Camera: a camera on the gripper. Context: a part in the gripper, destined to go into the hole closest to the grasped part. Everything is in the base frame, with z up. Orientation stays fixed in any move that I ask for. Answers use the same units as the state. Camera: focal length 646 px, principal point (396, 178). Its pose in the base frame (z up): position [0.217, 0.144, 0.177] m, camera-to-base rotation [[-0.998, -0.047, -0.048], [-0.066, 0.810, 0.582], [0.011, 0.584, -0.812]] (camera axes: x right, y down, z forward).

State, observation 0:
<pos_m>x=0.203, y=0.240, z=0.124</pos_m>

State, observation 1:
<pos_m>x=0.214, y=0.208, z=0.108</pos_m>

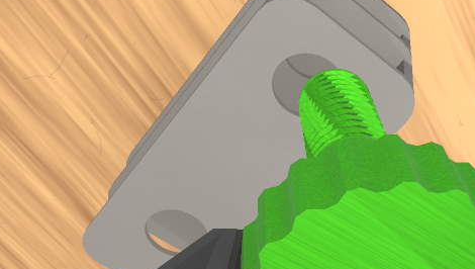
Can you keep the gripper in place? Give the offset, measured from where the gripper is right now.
x=0.000, y=0.000, z=0.000
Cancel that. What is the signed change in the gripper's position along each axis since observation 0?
x=0.011, y=-0.032, z=-0.016
